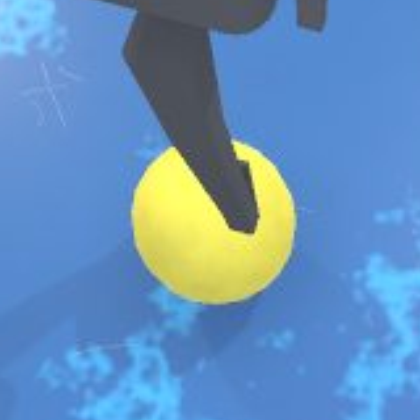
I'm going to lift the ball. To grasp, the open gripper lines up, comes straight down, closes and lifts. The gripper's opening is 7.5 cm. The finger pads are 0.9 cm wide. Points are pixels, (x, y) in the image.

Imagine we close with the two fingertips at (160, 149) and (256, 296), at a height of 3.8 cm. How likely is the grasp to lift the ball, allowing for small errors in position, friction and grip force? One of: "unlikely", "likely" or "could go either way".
likely
